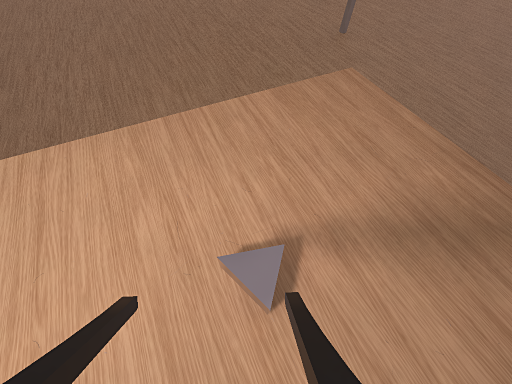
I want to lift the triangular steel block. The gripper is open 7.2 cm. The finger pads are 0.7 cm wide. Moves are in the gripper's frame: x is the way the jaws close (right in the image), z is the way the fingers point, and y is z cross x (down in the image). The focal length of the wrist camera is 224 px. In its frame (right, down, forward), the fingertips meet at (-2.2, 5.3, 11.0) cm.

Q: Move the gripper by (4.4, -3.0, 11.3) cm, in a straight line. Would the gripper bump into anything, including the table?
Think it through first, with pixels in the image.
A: Path of the gripper's tip: (212, 300) to (274, 211)
Height above the table: 10.3 cm to 2.7 cm
Nothing is in the way.
Answer: No

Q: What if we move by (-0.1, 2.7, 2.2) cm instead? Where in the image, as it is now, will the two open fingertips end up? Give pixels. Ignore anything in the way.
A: (156, 328) and (278, 324)

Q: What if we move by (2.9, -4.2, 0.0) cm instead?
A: (197, 214) and (343, 212)

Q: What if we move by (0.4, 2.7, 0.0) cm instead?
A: (146, 356) and (292, 351)
